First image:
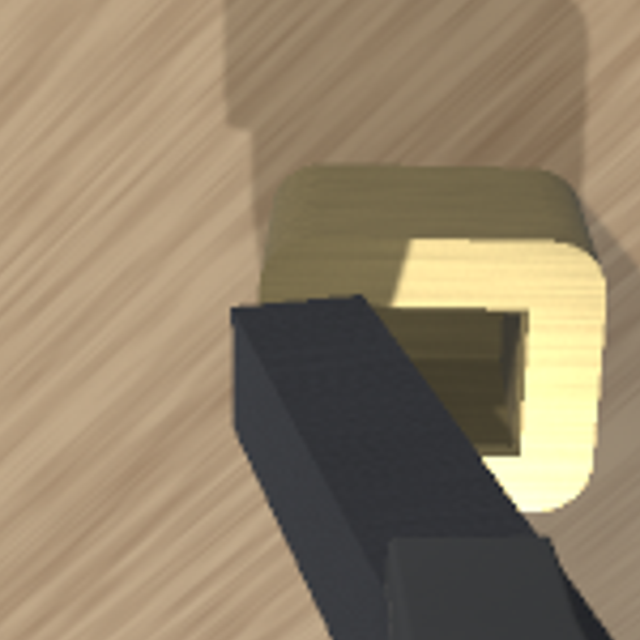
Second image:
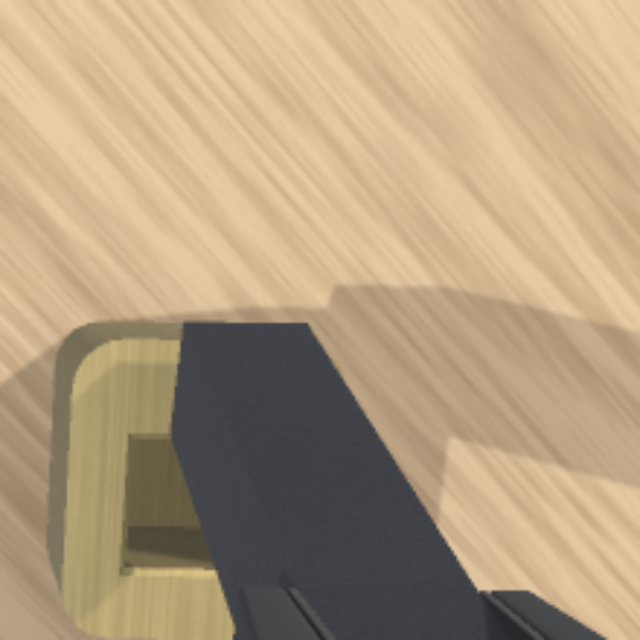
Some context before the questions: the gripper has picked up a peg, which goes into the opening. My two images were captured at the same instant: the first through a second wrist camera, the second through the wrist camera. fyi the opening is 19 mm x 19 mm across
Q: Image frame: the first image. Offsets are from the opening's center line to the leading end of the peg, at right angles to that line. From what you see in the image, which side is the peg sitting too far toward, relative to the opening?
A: The left
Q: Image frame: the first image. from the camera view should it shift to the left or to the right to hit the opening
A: to the right
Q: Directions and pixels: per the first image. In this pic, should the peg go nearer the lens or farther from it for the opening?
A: Farther
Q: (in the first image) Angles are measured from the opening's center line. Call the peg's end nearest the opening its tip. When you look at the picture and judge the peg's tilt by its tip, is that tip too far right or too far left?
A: The tip is too far left.
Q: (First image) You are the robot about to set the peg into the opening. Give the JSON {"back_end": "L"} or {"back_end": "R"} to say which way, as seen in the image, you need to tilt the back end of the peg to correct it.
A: {"back_end": "L"}
